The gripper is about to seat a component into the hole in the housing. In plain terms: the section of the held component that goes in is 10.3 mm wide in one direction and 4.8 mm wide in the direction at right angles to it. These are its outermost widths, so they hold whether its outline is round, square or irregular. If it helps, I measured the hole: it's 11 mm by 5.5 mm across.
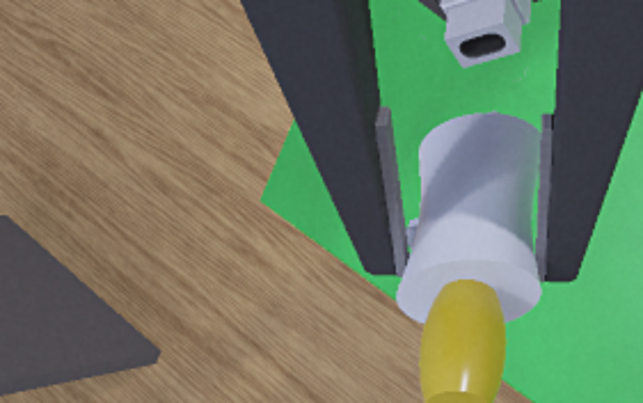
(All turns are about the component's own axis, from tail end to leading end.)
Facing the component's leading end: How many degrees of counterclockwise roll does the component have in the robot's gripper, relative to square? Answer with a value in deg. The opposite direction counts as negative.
-22
